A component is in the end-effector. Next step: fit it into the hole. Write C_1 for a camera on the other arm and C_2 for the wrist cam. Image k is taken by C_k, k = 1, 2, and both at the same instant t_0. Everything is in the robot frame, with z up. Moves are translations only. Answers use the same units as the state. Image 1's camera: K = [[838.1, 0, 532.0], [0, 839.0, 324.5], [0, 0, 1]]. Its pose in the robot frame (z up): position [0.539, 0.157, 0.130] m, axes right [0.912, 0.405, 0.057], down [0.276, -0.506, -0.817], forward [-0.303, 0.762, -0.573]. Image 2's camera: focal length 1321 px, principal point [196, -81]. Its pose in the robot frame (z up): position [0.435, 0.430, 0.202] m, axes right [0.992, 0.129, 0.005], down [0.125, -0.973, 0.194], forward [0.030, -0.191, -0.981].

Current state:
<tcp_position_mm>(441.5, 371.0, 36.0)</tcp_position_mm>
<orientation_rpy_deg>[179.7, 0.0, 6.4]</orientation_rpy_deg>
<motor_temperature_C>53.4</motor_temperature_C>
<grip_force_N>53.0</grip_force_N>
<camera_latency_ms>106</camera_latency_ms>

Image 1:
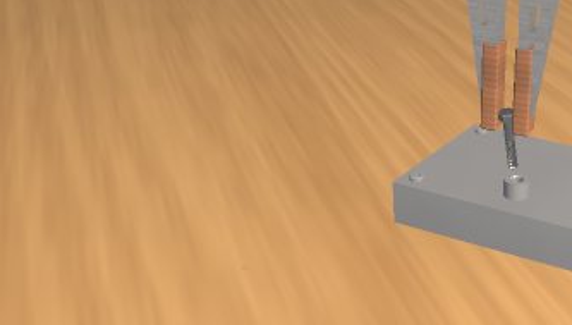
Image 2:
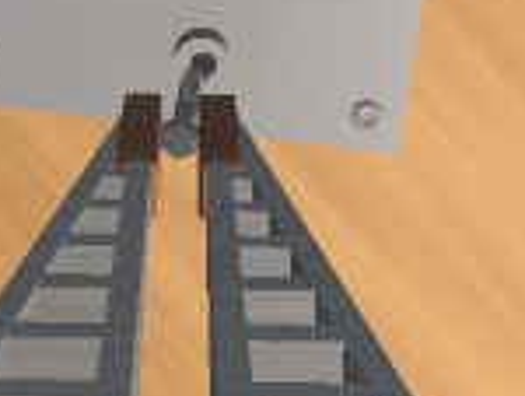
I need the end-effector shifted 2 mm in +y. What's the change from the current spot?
(0.0, 2.0, 0.0)
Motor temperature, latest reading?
53.4 C
